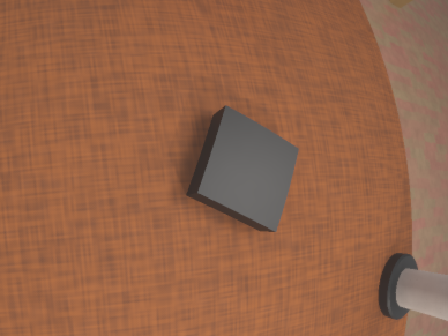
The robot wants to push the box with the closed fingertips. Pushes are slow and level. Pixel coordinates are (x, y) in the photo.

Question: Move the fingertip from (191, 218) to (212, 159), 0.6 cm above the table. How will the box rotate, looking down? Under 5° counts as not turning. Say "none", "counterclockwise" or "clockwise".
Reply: clockwise
